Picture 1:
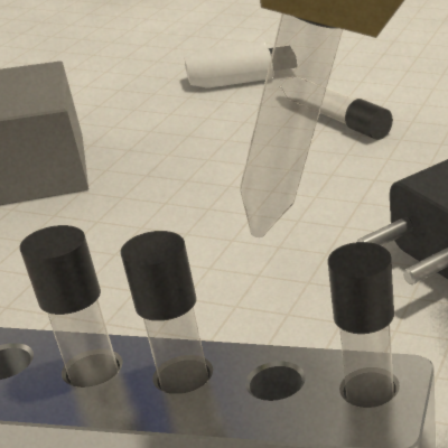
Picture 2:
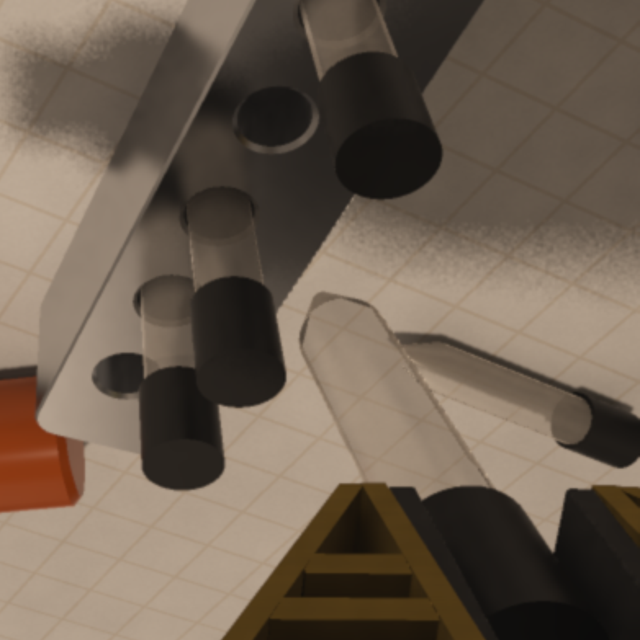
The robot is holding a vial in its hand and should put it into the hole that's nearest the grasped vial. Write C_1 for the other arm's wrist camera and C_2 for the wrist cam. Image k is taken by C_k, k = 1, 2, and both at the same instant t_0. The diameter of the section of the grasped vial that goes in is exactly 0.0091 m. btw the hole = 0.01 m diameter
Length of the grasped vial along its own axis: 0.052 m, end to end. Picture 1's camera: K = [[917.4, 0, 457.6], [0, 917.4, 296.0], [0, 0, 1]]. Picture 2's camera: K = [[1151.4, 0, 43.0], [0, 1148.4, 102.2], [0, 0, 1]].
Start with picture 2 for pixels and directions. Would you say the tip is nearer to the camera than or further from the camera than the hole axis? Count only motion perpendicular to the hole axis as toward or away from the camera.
nearer
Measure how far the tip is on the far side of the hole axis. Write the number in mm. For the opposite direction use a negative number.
-0.6
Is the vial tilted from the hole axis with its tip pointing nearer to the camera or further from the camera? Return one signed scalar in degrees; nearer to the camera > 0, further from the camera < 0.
-17
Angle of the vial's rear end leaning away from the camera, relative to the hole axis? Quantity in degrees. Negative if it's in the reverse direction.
-17
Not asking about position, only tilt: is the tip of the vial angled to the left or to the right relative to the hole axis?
left
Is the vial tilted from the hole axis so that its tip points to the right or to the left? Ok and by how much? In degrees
left, 9°
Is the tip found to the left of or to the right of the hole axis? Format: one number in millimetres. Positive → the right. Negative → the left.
0.9
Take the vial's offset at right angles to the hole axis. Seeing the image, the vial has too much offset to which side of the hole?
The right
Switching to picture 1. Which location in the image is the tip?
(257, 233)
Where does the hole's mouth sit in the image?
(275, 380)
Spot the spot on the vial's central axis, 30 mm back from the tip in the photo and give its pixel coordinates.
(298, 75)
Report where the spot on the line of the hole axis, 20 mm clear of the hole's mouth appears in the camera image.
(262, 296)
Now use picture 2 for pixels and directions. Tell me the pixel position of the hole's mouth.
(275, 120)
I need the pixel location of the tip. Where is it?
(322, 300)
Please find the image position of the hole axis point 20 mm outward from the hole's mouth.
(297, 222)
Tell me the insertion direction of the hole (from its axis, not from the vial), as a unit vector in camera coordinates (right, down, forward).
[0.03, -0.59, 0.80]
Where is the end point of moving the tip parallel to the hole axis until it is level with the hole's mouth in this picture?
(281, 115)
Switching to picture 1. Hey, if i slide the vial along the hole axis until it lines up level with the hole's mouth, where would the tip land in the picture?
(280, 381)
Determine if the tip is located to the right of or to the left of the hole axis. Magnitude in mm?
right, 0.8 mm
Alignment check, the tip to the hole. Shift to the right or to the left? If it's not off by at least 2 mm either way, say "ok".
ok
